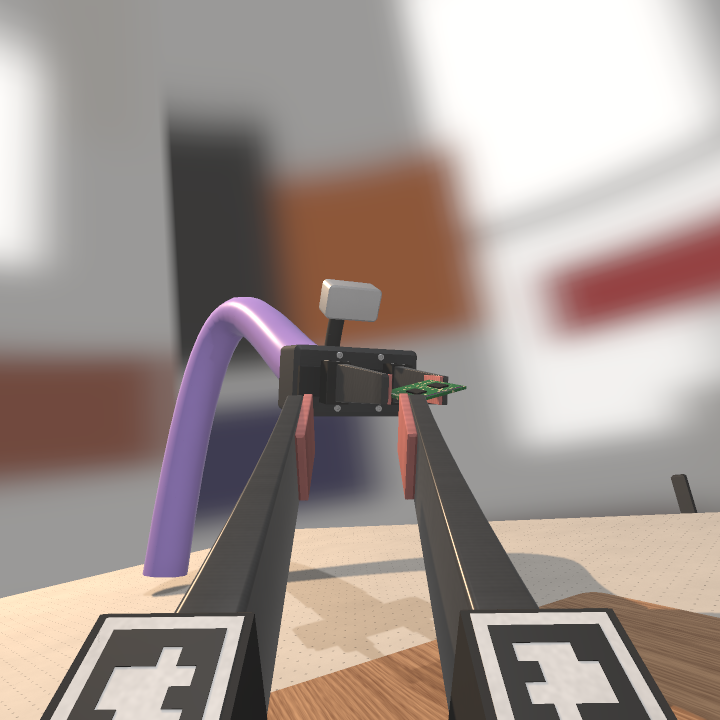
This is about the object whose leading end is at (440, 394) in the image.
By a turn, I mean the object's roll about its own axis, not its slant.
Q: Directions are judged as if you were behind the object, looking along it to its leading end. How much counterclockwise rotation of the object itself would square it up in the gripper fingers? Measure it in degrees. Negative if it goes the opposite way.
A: 15.1
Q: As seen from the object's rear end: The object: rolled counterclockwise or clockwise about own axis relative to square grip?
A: Clockwise
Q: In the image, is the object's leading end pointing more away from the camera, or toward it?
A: Toward
